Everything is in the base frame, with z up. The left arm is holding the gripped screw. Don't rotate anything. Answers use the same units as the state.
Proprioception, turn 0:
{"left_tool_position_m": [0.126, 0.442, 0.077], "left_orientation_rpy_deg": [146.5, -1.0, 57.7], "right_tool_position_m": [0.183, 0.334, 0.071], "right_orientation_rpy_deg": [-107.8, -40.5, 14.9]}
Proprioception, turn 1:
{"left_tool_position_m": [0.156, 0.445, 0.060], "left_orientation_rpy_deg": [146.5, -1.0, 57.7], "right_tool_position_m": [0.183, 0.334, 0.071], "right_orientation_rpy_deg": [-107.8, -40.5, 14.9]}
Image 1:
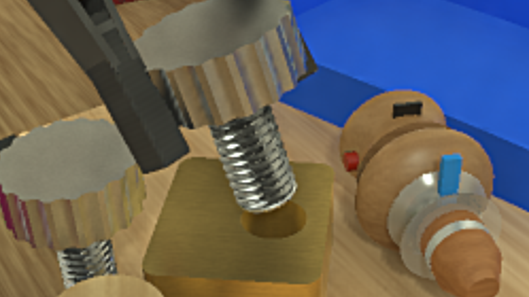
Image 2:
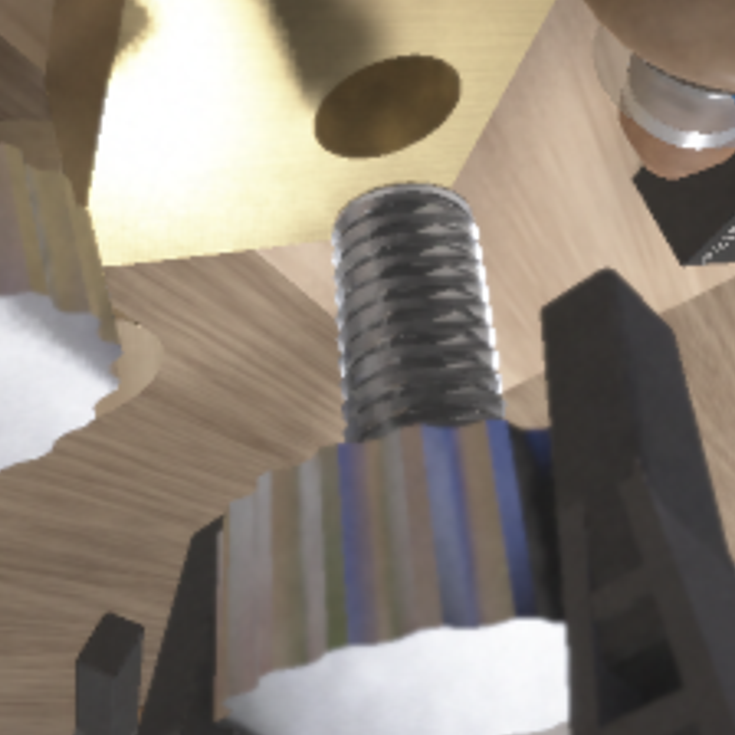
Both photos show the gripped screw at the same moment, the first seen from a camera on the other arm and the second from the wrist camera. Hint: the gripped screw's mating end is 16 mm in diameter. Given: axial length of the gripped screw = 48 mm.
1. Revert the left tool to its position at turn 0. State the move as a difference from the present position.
[-0.030, -0.003, 0.017]
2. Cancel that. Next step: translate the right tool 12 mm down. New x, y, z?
[0.183, 0.334, 0.059]
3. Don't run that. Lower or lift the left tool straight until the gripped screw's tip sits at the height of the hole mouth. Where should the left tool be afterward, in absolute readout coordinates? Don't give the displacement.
[0.156, 0.445, 0.048]
